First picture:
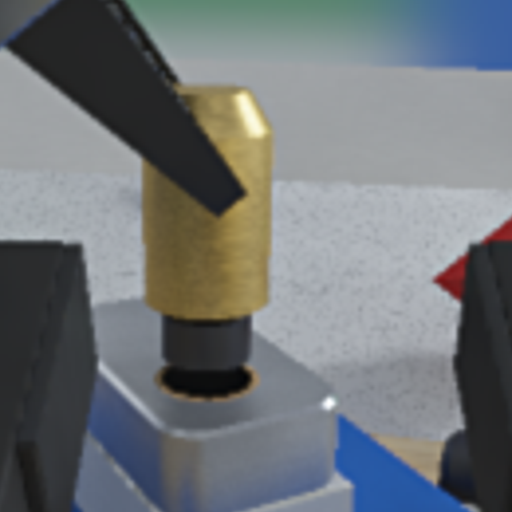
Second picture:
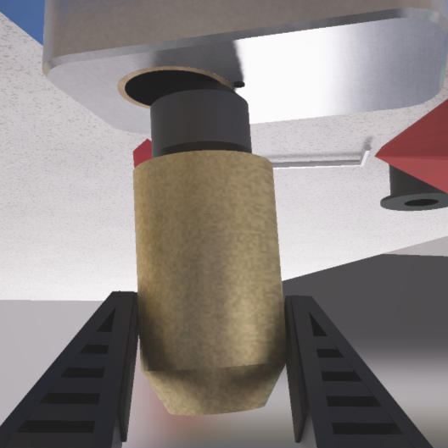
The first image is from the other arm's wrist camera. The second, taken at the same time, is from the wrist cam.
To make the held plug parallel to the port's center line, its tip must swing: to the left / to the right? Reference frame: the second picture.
Right
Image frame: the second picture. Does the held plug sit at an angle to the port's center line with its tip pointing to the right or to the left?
Left
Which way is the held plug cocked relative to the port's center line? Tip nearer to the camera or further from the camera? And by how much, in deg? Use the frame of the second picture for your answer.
0°
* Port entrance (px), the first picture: (207, 378)
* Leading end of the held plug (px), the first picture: (206, 367)
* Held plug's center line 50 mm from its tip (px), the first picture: (207, 111)
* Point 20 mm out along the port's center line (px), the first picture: (208, 280)
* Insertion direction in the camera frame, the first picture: [-0.03, 0.95, 0.31]
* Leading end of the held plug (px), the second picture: (198, 95)
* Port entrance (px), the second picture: (175, 91)
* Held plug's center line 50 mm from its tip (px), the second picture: (215, 383)
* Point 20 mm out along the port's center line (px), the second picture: (174, 201)
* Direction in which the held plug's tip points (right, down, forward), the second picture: [-0.07, -0.98, 0.16]
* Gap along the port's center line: 0.5 mm
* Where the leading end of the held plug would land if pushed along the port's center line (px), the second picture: (198, 92)
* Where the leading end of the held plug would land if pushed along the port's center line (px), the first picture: (206, 369)
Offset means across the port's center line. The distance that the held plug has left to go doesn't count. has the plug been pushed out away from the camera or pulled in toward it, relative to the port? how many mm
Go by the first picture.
pushed out away from the camera, 4.1 mm
